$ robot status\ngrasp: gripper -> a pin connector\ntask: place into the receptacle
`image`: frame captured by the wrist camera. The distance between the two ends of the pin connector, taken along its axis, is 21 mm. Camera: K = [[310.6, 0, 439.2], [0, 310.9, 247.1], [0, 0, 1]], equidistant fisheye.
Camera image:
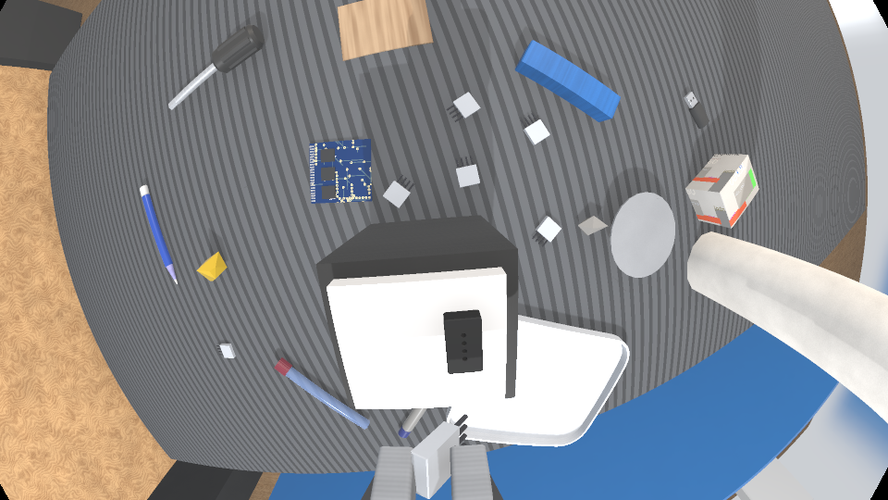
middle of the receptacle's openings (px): [464, 347]
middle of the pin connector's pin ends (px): [465, 430]
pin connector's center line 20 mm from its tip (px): [422, 474]
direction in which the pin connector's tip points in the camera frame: [0.54, -0.09, 0.84]
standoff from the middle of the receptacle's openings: 39.9 mm
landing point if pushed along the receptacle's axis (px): [457, 355]
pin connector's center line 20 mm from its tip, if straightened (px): [470, 489]

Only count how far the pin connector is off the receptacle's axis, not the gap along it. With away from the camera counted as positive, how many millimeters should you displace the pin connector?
-3.1 mm

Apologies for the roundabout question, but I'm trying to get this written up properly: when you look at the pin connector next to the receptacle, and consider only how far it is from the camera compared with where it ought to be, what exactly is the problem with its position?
It's too far from the camera

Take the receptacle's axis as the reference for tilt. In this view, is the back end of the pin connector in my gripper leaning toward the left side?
Yes

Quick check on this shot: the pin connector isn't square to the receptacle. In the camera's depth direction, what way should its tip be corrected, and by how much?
Toward the camera, 11°

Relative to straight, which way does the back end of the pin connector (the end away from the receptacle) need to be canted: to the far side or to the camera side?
Far side

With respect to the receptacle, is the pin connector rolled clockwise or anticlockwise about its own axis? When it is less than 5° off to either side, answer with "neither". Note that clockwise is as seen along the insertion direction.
neither
